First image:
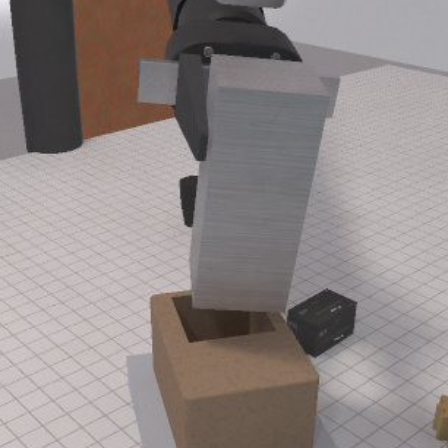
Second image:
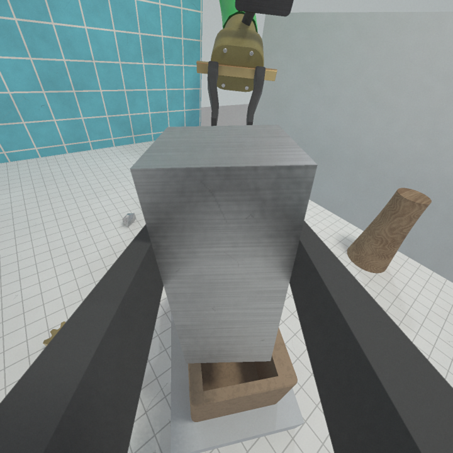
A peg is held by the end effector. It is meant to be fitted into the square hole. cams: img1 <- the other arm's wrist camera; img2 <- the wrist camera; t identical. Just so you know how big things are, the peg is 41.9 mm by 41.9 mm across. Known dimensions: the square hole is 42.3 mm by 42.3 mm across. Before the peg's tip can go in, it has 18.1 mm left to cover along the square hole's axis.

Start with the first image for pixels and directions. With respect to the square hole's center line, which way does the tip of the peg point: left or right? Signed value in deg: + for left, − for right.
+6

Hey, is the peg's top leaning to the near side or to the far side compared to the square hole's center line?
near side

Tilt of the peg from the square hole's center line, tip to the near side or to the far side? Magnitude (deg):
3° to the far side

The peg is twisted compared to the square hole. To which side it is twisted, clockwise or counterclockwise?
Clockwise

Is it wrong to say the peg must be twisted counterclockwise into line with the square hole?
No

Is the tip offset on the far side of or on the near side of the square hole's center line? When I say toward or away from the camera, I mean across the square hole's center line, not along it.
near side

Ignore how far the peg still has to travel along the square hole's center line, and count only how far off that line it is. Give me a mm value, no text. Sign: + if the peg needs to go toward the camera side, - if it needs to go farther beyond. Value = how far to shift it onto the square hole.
-3
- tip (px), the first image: (234, 284)
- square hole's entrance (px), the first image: (221, 313)
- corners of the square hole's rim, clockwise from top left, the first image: (171, 297), (250, 287), (276, 330), (188, 342)
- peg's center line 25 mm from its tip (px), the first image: (242, 238)
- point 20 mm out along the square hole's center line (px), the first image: (222, 277)
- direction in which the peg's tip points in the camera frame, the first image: [-0.11, 0.82, 0.56]
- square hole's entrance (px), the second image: (234, 342)
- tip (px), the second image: (227, 322)
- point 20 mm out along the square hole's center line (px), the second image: (238, 327)
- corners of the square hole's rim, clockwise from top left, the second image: (196, 314), (256, 306), (278, 376), (203, 391)
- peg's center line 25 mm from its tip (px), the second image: (226, 295)
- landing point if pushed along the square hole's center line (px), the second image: (224, 336)
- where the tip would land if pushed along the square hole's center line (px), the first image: (234, 317)
